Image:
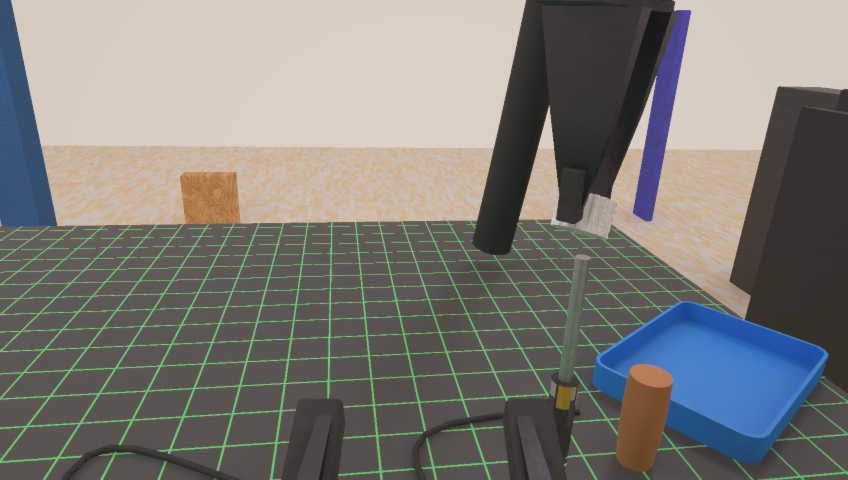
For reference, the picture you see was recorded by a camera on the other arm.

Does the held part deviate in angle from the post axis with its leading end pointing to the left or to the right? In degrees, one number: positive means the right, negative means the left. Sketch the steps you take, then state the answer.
Leading end at (578, 231)
10 mm back along its center line: (584, 210)
If it were straight, that would be at (581, 210)
The difference has a component of 2.9 px to the right
At about 2.31 px/mm, that's 2.9 / 2.31 = 1.3 mm
Its rear end leans asin(1.3 / 10) = 7° that way, so its leading end points to the left
So: -7
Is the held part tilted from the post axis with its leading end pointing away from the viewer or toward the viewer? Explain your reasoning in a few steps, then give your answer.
If it were straight, the held part would be seen about 72° from end-on
It's seen about 95° from end-on
Its rear end leans 95 - 72 = 23° away from the viewer, so its leading end points toward the viewer
So: toward
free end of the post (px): (583, 257)
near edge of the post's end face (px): (582, 259)
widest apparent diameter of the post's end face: 16 px
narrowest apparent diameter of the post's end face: 5 px
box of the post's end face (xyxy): [575, 254, 590, 260]
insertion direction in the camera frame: [-0.04, 0.94, 0.35]
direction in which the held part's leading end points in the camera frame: [-0.27, 0.96, 0.00]
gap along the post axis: 11.4 mm
